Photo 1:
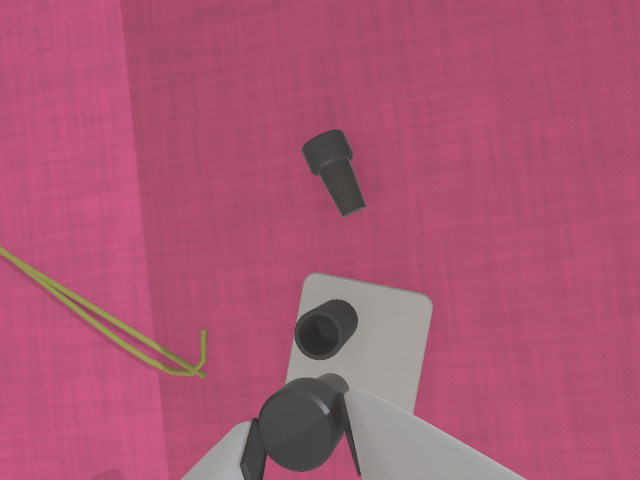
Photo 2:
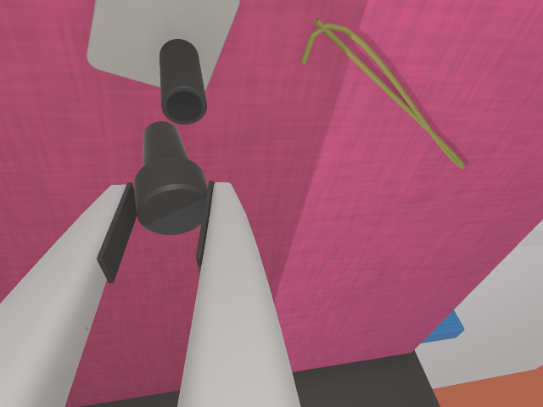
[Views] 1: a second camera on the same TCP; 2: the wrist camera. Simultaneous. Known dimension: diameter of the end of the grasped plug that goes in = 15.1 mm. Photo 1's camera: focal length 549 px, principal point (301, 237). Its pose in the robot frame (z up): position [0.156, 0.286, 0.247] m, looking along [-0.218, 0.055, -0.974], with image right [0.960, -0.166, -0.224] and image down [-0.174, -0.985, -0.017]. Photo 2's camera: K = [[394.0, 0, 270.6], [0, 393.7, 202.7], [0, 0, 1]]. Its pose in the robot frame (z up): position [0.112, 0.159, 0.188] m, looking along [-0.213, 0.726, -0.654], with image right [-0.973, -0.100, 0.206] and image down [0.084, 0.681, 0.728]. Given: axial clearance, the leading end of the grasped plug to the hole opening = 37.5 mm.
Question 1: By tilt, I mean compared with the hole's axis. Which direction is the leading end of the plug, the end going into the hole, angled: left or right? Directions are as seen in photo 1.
right

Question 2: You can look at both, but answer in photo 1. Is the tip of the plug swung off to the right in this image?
Yes.

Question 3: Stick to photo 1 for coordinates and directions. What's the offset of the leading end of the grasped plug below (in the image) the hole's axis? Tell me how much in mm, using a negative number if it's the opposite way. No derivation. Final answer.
11.7

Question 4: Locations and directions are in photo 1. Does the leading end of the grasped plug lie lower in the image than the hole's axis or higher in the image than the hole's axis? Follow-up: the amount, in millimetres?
Lower, 11.7 mm

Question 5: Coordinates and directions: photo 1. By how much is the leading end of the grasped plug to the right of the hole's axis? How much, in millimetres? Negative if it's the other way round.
11.6

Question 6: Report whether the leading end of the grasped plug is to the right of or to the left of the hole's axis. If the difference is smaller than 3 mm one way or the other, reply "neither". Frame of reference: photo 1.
Right
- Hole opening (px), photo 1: (318, 335)
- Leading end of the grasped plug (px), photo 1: (331, 391)
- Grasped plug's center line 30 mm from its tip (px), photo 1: (302, 422)
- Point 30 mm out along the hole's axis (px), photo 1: (301, 348)
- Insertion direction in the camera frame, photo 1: [0.22, 0.02, 0.97]
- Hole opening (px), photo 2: (184, 106)
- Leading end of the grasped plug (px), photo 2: (161, 135)
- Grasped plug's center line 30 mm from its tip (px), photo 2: (172, 196)
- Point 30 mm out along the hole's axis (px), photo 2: (189, 150)
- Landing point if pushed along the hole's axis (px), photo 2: (159, 79)
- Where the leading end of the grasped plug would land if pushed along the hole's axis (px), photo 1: (348, 366)
